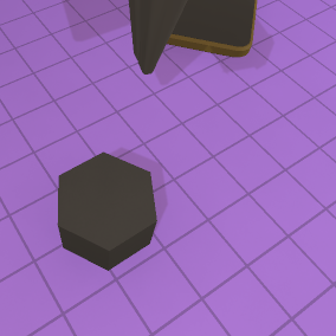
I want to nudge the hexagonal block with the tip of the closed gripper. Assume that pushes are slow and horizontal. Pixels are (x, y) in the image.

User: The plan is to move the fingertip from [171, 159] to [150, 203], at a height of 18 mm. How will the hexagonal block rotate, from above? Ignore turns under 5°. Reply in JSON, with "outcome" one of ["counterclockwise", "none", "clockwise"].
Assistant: {"outcome": "clockwise"}

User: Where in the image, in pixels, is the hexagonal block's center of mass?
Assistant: [105, 211]
